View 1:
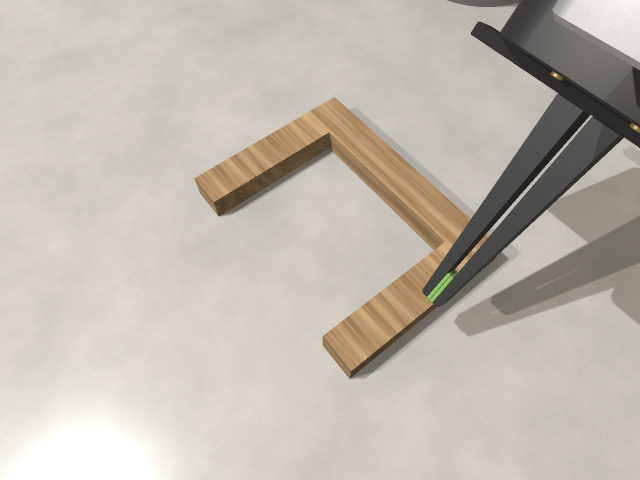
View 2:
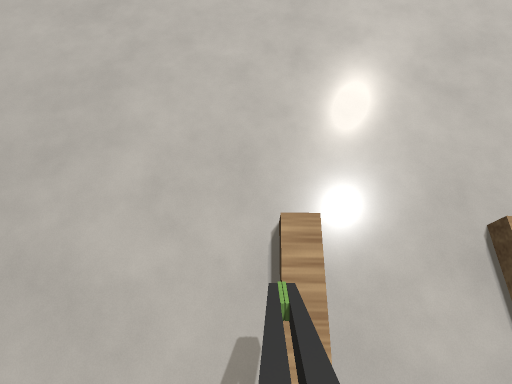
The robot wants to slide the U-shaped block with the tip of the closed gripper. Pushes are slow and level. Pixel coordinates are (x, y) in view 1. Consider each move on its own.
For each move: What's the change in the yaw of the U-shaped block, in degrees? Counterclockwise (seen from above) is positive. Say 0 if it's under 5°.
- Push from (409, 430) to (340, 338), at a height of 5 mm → -7
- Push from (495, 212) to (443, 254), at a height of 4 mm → -11
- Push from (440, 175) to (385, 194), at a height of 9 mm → 0
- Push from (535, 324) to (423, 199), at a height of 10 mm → 16
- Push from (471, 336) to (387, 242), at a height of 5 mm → 0
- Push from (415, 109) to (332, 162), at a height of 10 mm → 16
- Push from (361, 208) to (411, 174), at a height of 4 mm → 0
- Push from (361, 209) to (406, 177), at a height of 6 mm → 0
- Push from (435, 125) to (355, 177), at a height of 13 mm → 10
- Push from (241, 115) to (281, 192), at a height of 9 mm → 9
